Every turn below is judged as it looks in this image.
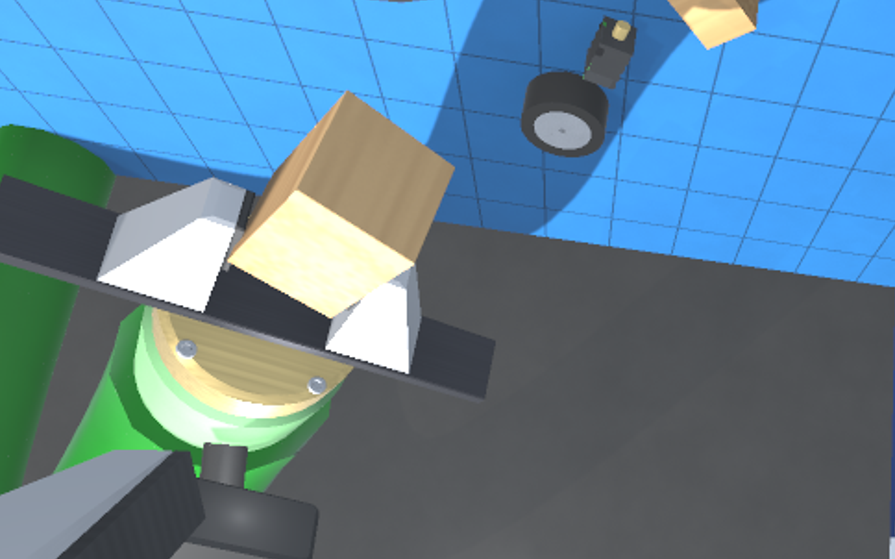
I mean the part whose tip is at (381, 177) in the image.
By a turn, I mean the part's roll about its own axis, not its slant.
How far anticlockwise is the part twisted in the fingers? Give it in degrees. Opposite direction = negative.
-10
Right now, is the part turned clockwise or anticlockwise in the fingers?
Clockwise
